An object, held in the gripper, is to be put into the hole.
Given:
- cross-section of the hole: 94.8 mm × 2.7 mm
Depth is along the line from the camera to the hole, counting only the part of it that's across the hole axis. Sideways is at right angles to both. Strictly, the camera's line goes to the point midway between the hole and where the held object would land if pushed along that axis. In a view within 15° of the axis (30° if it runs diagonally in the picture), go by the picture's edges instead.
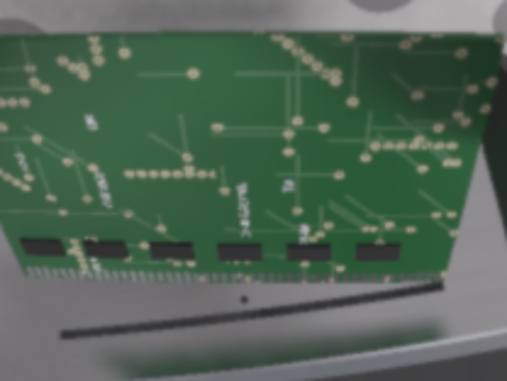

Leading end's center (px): [229, 280]
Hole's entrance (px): [245, 315]
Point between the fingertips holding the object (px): [210, 90]
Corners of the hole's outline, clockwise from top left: [64, 330], [437, 281], [439, 291], [64, 339]
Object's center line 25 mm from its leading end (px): [220, 209]
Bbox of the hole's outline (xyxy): [64, 281, 439, 339]
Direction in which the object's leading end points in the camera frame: [0.00, 0.71, 0.71]
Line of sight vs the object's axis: 33 degrees
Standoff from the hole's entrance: 17 mm
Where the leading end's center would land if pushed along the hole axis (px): [244, 315]
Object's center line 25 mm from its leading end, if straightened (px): [202, 216]
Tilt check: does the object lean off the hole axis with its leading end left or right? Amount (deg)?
9 degrees left
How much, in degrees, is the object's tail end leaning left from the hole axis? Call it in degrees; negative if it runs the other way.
-9
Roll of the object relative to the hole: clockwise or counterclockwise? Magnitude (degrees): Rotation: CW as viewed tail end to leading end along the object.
5 degrees clockwise
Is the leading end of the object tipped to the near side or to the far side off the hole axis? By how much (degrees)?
1 degree to the near side
